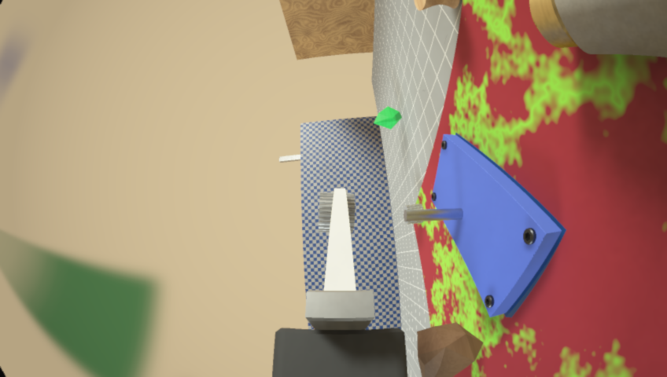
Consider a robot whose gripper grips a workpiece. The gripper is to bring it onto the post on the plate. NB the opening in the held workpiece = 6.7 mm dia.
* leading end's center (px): [352, 213]
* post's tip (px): [405, 215]
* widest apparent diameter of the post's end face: 12 px
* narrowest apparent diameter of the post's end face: 3 px
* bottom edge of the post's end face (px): [405, 221]
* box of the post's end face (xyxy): [403, 209, 406, 221]
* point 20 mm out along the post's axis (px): [366, 216]
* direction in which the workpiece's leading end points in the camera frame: [1.00, 0.04, 0.06]
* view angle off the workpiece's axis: 83°
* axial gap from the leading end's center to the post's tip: 27.0 mm
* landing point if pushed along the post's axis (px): [404, 212]
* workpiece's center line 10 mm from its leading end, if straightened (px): [332, 213]
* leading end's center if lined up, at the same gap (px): [352, 216]
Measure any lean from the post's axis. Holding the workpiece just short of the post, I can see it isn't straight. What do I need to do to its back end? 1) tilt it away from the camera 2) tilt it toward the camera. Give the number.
1
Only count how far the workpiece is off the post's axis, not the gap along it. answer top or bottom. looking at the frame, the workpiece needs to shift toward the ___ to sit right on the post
bottom
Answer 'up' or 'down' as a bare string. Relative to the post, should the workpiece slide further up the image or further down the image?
down
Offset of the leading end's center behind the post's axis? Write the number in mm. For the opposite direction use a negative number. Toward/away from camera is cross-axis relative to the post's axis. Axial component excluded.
1.9
